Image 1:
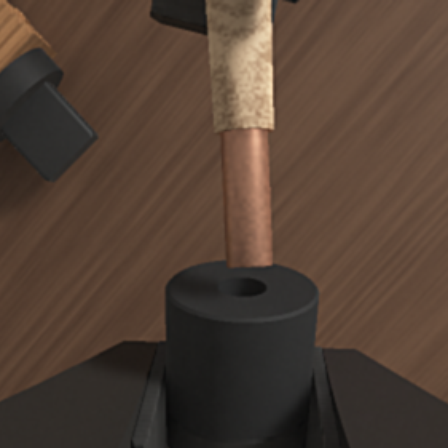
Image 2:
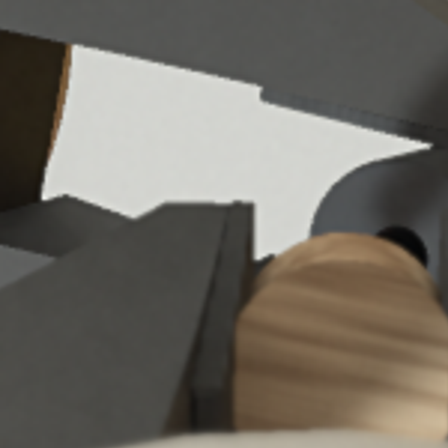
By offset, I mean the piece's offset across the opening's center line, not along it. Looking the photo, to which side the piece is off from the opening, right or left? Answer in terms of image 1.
Right

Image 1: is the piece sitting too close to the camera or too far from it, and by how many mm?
too close to the camera, 3.7 mm

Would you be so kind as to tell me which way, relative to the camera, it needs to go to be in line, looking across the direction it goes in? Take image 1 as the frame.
Away from the camera

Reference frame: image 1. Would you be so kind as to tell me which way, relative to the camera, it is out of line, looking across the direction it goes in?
Toward the camera

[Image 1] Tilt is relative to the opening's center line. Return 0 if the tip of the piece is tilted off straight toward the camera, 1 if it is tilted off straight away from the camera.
0

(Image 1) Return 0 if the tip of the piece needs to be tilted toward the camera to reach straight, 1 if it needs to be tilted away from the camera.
1

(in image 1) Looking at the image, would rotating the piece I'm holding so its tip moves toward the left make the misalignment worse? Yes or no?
No
